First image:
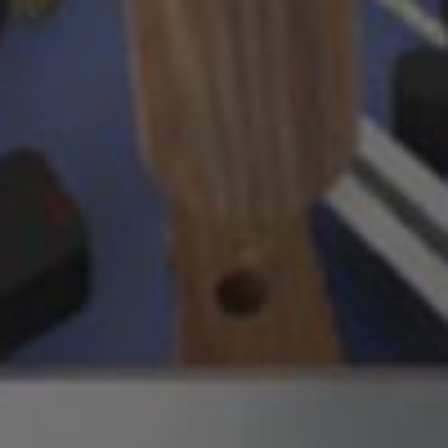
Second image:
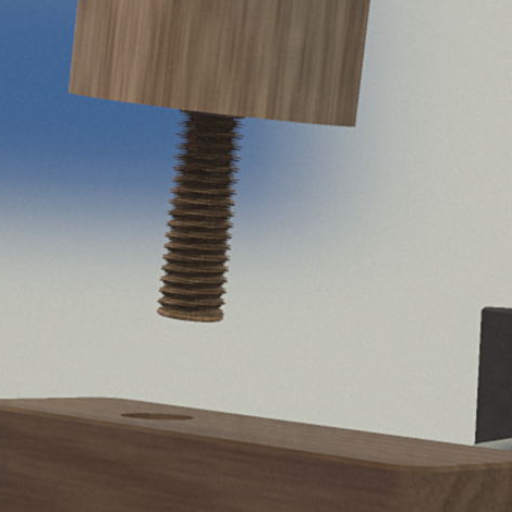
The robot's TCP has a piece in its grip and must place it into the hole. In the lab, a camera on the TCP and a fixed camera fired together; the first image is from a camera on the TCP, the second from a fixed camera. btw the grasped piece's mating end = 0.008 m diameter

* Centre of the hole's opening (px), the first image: (241, 292)
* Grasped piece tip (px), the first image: (257, 237)
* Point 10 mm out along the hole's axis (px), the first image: (238, 239)
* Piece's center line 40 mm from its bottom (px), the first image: (244, 32)
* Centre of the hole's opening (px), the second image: (157, 416)
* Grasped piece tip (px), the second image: (189, 316)
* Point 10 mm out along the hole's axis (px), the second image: (161, 329)
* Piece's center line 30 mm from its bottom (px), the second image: (218, 56)
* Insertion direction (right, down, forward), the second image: [-0.05, 1.00, 0.00]
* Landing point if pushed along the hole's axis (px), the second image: (184, 417)
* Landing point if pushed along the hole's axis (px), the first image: (260, 299)

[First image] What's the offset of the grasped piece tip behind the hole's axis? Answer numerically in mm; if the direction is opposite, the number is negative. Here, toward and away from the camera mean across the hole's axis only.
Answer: -1.3

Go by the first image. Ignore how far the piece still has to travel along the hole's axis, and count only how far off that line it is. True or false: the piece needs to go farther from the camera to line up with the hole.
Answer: True

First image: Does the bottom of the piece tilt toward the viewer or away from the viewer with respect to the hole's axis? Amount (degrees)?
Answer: Away, 7°

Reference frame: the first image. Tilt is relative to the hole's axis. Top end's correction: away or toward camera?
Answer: away

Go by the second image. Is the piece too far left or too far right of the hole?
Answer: right

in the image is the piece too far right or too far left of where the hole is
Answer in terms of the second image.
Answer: too far right
